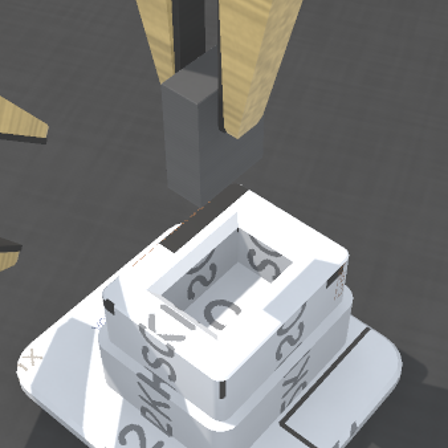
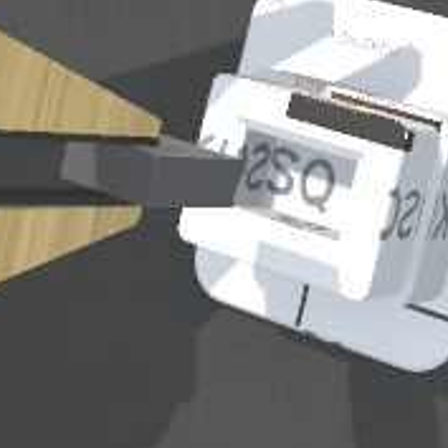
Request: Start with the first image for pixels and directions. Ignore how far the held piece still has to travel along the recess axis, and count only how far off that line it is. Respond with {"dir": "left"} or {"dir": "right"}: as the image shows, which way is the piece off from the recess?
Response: {"dir": "left"}
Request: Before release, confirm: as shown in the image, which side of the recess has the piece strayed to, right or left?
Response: Left
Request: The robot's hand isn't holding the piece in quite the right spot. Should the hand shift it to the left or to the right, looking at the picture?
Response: It should shift it to the right.
